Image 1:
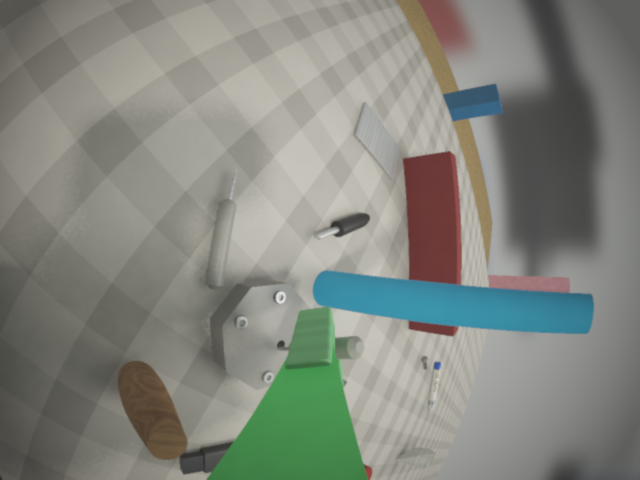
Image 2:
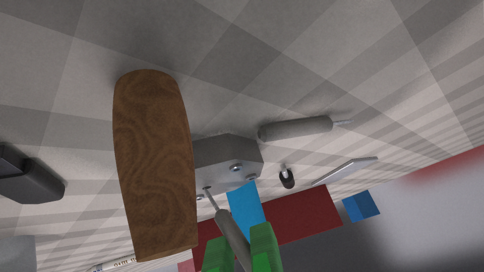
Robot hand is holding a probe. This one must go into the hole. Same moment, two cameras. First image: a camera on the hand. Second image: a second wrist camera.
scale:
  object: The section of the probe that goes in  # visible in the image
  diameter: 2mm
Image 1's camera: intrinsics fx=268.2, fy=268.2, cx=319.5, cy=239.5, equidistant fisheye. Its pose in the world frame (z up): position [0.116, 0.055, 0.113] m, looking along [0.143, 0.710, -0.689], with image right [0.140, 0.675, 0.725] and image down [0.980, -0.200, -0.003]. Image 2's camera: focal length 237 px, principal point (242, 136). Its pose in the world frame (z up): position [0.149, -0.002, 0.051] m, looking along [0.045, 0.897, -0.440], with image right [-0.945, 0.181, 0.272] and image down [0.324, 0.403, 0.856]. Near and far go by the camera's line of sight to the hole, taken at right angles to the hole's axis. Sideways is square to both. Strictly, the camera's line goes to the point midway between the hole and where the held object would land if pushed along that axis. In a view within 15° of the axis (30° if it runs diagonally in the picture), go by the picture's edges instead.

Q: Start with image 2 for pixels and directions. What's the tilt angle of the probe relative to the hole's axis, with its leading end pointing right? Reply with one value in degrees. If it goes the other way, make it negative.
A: -18
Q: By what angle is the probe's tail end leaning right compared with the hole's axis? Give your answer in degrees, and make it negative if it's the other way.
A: 18
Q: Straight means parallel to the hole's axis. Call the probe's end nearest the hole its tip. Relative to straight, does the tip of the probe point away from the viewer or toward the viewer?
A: away
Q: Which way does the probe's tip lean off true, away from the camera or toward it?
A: Away
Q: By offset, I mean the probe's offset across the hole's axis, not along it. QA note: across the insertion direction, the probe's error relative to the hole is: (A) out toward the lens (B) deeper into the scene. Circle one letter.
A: A
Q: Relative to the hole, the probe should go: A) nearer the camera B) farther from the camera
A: B
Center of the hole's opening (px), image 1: (280, 344)
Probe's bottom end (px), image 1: (276, 348)
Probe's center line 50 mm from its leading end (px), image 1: (349, 347)
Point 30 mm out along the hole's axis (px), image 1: (326, 363)
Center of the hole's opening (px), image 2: (206, 187)
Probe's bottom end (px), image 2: (203, 187)
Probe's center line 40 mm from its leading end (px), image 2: (247, 257)
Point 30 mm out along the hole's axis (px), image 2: (219, 247)
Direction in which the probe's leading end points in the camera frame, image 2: [-0.57, -0.69, 0.46]
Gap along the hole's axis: 0.2 mm
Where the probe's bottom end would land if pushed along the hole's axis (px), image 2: (203, 187)
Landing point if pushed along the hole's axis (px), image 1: (276, 348)
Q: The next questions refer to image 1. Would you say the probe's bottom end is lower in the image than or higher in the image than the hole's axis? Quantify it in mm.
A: Lower, 2.7 mm
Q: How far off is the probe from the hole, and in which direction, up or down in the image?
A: 2.7 mm down
